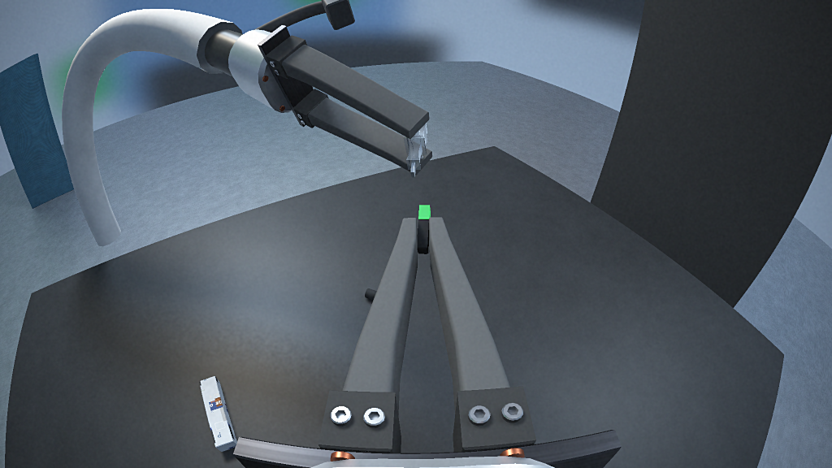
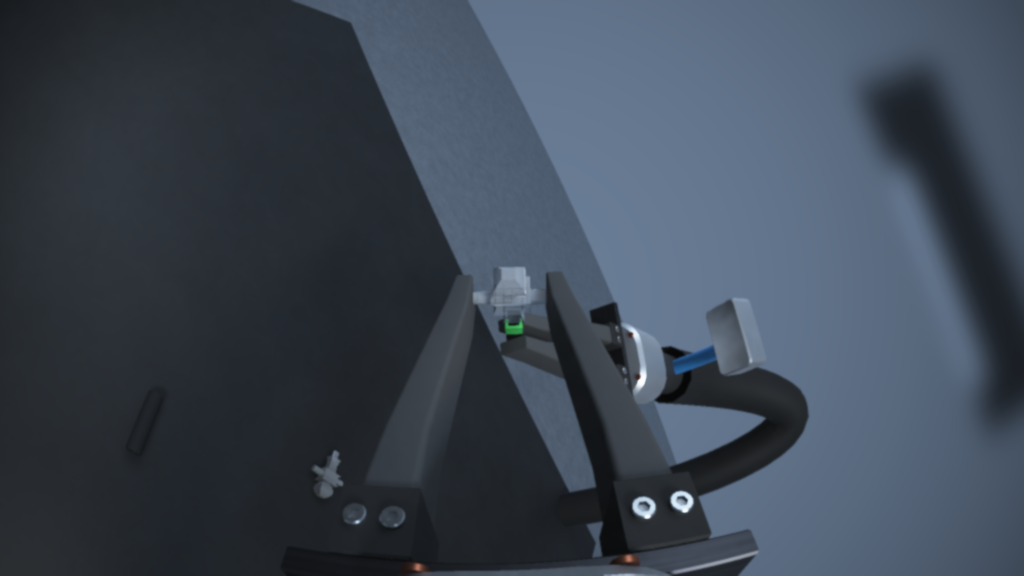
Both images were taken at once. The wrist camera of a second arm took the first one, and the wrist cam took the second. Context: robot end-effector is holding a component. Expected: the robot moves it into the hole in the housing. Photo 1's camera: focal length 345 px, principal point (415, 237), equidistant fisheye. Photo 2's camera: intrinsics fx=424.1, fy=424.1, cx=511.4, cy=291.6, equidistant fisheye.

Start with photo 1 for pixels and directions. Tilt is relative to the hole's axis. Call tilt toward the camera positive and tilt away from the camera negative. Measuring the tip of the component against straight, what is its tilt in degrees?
+3°

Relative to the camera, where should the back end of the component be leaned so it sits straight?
Toward the camera

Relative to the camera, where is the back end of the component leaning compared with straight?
Away from the camera

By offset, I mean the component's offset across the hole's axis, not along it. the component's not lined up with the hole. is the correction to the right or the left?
to the right
